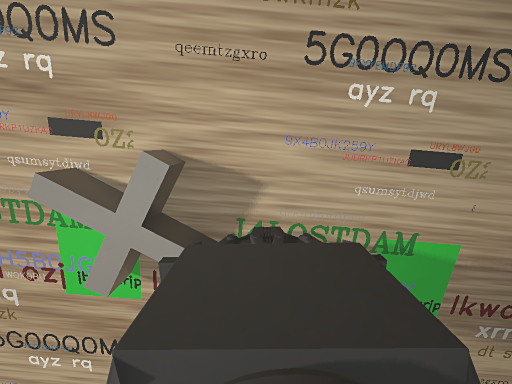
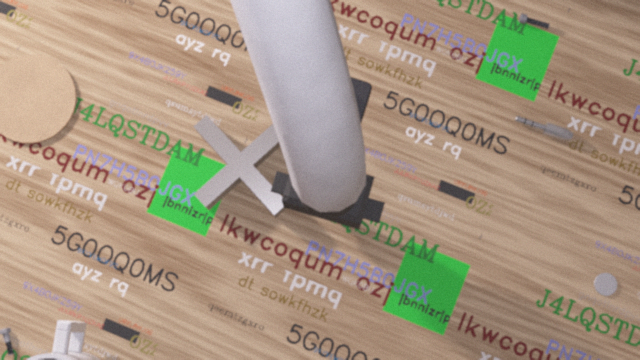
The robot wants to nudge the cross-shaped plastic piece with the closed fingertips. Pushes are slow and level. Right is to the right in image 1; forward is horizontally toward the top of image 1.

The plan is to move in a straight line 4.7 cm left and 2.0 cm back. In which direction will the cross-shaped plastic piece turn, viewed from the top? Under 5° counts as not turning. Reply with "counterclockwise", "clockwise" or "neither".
clockwise
